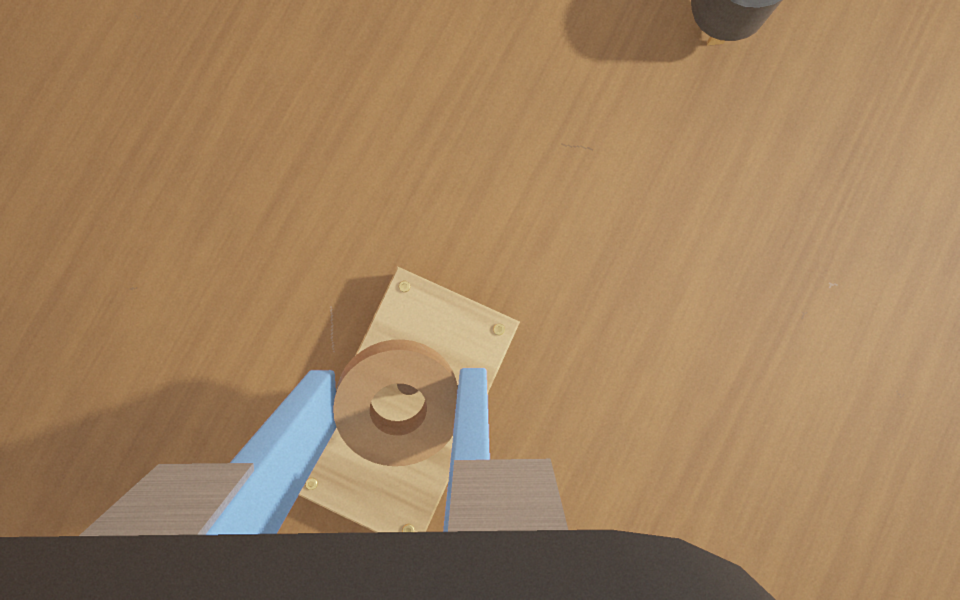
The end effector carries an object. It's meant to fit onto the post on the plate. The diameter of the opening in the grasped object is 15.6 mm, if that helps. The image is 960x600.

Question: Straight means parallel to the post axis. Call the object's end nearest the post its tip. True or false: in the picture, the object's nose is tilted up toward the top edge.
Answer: True
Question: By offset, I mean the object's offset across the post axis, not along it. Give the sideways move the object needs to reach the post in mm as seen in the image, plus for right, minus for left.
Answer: +2 mm
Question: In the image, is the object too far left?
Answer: Yes
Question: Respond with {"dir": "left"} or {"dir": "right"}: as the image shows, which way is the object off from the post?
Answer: {"dir": "left"}
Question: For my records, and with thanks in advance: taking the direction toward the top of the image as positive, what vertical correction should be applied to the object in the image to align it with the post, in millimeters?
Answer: +4 mm
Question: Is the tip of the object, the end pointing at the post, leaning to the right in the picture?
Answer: No
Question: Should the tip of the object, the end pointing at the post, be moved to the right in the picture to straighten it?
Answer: Yes
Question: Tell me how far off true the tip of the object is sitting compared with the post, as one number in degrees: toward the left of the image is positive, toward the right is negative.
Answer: 8°
